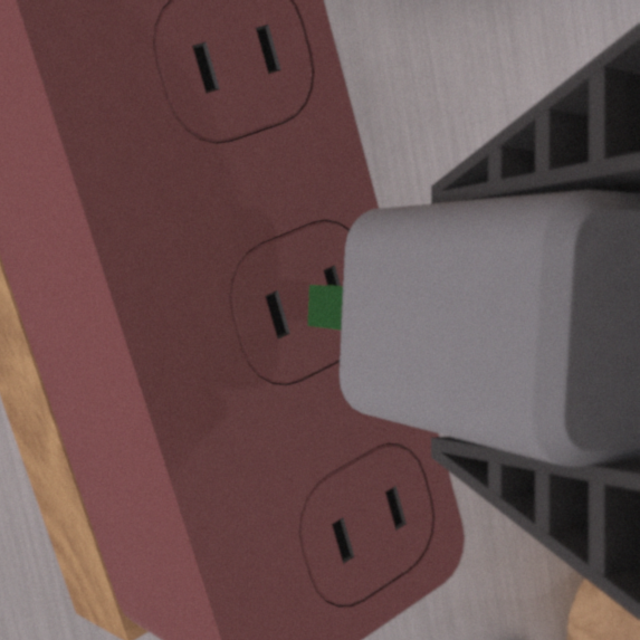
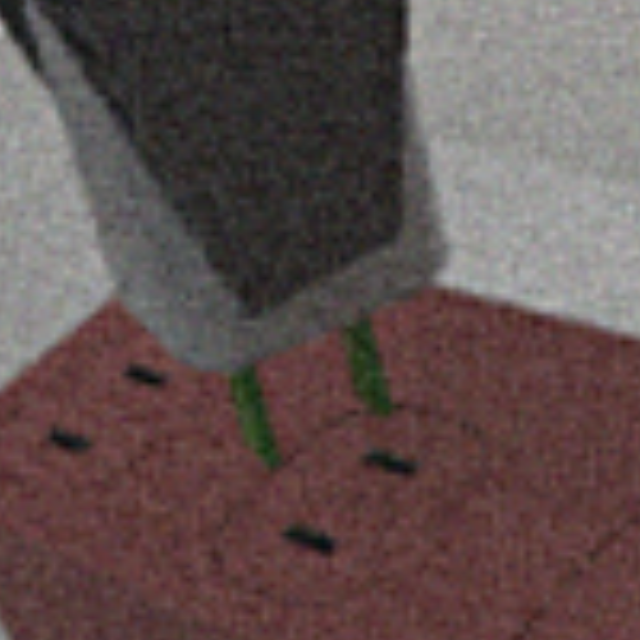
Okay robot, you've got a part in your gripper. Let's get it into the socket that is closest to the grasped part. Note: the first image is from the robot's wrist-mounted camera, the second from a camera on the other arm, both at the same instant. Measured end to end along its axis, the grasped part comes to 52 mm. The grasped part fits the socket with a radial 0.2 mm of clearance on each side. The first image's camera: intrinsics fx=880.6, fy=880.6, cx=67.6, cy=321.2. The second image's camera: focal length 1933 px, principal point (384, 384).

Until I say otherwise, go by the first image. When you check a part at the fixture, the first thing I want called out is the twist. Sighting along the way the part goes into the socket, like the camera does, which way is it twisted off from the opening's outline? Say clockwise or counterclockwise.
clockwise
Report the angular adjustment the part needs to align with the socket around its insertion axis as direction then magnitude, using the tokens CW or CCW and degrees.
CCW 20.4
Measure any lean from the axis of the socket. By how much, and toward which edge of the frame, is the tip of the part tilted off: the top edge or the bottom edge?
3.1° toward the top edge
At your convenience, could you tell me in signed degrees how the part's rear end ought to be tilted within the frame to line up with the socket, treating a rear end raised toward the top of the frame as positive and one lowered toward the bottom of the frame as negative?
+3.1°
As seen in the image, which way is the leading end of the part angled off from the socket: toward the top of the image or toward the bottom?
top
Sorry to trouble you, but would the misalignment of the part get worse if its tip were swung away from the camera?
Yes
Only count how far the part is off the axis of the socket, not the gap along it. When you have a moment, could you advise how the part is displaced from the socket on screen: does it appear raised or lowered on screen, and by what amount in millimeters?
Lowered, 1 mm
